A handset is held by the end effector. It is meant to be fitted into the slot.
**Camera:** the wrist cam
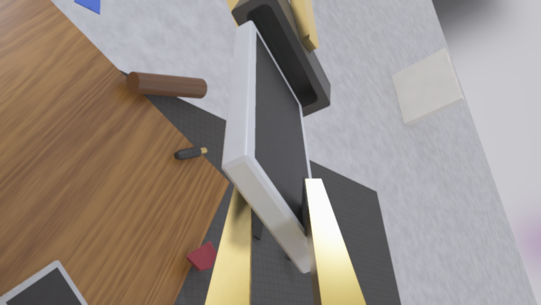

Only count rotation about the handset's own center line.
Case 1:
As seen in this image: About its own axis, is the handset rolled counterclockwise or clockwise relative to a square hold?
Counterclockwise
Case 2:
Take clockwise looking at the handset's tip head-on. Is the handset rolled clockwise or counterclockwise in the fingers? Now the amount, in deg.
Clockwise, 28.6°
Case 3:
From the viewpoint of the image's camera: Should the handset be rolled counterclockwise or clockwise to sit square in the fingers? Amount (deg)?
Clockwise, 28.6°
